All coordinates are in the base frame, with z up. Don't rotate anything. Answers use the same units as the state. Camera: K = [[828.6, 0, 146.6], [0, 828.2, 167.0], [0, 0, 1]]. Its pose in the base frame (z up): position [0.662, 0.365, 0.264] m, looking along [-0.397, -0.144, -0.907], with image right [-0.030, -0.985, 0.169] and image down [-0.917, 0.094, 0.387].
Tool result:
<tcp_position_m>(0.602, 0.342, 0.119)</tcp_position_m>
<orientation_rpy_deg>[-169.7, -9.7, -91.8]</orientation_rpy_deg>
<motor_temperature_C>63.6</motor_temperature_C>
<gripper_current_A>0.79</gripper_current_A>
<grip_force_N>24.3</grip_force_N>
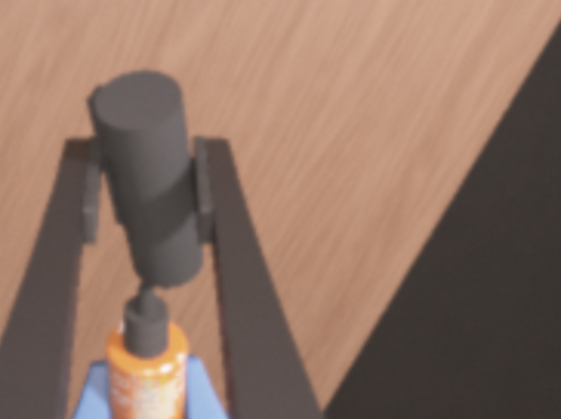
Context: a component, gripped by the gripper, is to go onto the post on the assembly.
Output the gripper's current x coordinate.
0.602
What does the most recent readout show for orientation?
[-169.7, -9.7, -91.8]
